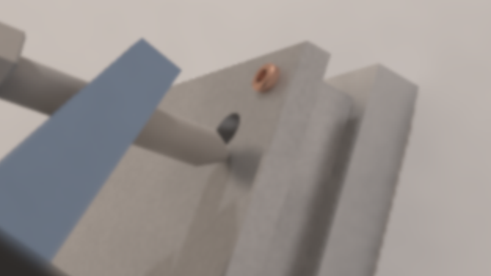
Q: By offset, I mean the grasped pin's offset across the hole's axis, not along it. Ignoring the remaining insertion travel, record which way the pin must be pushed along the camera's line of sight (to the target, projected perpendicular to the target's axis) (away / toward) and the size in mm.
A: Away, 4.1 mm

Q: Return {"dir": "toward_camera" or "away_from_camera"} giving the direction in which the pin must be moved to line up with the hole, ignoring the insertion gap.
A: {"dir": "away_from_camera"}

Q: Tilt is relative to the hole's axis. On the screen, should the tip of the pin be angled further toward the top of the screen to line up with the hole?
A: No

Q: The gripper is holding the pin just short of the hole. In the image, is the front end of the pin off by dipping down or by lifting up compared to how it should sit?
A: up

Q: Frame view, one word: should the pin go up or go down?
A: up

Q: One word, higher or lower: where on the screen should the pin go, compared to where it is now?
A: higher

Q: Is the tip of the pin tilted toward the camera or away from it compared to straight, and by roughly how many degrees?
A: Toward the camera, 2.1°

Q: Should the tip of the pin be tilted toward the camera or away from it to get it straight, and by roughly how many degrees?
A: Away from the camera, 2.1°
